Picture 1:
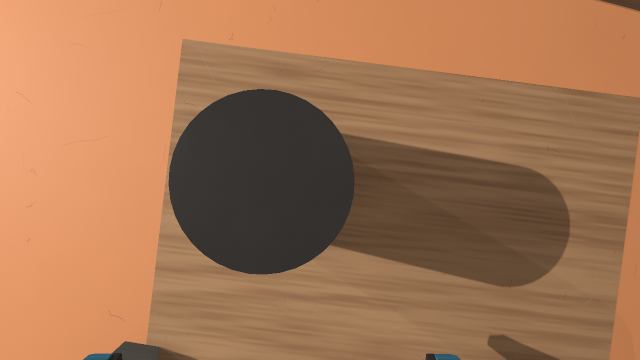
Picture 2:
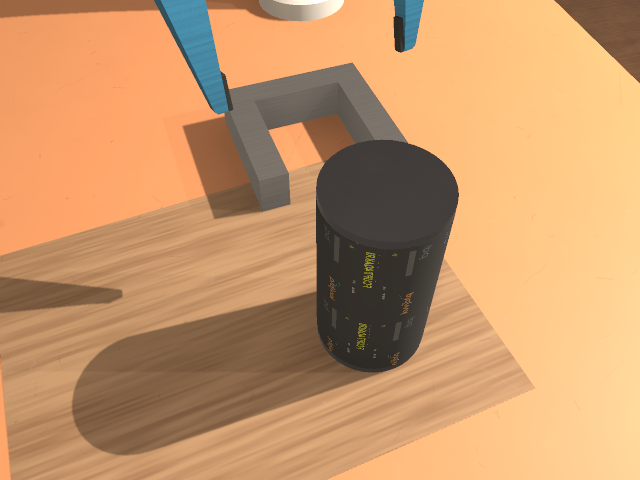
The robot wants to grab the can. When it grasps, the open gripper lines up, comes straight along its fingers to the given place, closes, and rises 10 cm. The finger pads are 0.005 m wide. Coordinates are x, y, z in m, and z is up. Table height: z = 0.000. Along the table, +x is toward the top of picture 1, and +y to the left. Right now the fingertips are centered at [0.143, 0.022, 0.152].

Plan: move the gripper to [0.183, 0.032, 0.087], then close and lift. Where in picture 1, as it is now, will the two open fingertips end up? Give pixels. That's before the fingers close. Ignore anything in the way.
[158, 206] and [366, 208]

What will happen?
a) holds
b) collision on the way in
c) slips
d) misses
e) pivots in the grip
a

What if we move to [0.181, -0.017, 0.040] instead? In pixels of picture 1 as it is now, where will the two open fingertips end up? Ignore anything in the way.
[280, 205] and [449, 206]

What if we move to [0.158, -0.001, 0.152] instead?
[201, 308] and [502, 309]

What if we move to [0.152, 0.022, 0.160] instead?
[111, 337] and [432, 338]

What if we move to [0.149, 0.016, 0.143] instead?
[154, 328] and [437, 329]

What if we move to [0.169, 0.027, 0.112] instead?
[149, 249] and [386, 250]
